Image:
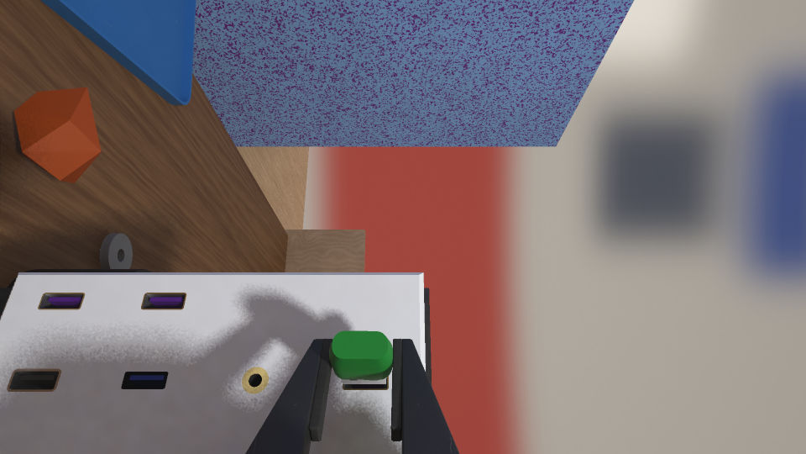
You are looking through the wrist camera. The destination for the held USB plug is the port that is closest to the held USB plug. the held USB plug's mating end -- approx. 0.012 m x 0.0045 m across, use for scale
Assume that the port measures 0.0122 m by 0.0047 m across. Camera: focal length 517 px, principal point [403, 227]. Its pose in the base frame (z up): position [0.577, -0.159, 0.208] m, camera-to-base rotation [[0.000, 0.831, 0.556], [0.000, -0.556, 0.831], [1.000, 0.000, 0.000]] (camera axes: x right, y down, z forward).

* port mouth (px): [365, 380]
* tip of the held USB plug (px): [364, 376]
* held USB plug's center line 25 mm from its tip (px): [360, 350]
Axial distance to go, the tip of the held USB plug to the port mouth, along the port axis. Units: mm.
Can't tell exactly from nearly end-on: about 1 to 18 mm. A side view would settle it.
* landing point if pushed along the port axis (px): [365, 380]
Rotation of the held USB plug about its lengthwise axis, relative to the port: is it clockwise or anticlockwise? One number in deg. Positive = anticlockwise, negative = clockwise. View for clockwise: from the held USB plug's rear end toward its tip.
0
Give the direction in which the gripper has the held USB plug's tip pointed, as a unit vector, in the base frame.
[0.89, 0.46, -0.03]
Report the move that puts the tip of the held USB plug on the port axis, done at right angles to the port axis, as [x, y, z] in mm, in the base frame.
[0.0, 0.0, 0.0]
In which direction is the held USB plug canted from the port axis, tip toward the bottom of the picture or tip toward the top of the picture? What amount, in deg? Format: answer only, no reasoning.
0 degrees
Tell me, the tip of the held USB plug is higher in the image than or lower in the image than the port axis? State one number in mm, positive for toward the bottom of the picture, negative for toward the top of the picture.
0.0
